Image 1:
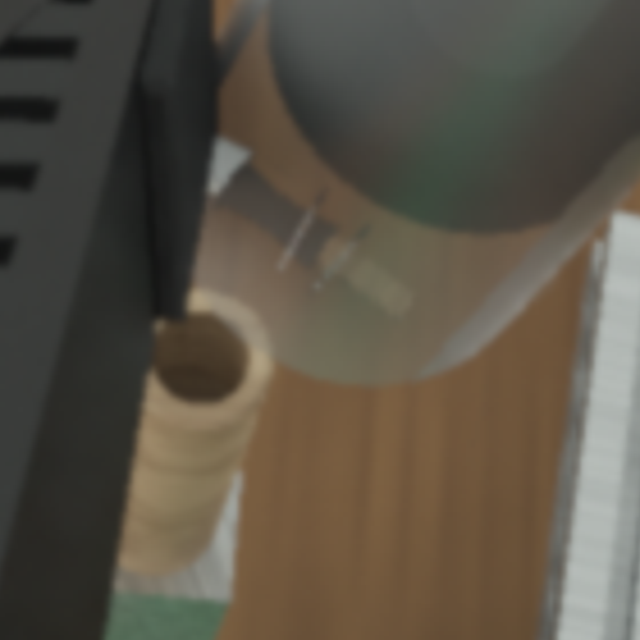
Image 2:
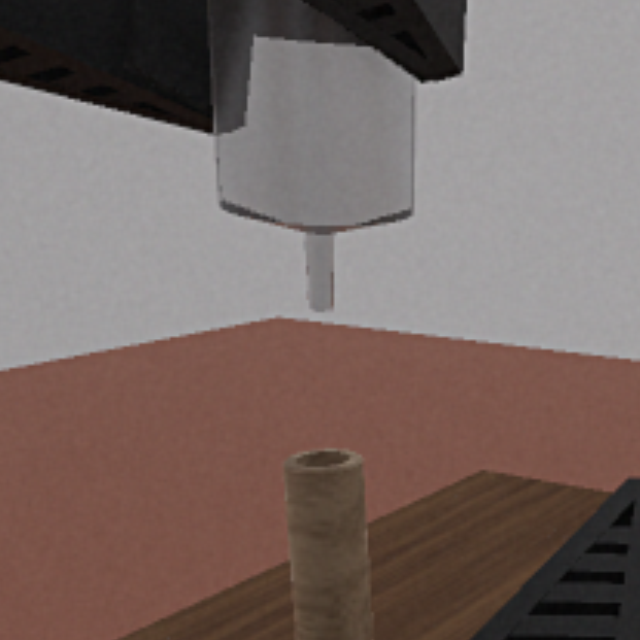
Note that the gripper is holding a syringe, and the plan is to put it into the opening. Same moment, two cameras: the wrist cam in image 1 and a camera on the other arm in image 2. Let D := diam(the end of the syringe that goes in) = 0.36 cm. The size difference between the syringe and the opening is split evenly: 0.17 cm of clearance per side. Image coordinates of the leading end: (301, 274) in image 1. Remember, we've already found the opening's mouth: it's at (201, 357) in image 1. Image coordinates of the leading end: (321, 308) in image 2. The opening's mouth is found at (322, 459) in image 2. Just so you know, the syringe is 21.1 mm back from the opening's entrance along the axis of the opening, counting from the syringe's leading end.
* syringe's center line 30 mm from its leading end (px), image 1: (447, 64)
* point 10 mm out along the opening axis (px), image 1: (218, 296)
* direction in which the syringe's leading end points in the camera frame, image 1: [-0.30, 0.53, 0.79]
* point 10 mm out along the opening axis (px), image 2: (318, 386)
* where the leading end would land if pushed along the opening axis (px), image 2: (331, 469)
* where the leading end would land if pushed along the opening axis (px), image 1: (255, 404)

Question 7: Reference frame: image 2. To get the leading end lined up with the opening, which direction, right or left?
left

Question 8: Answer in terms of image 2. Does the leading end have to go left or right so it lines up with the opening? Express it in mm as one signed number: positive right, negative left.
-1.0

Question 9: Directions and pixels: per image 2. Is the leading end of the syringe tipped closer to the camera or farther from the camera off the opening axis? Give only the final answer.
farther

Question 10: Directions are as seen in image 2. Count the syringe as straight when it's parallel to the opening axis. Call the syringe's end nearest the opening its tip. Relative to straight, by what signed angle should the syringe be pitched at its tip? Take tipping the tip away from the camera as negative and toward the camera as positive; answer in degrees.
+6.6°

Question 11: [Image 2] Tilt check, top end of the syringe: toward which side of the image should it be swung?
Left

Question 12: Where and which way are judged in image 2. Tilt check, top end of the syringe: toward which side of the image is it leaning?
Right

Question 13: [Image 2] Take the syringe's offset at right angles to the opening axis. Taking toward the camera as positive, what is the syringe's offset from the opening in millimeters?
5.0 mm
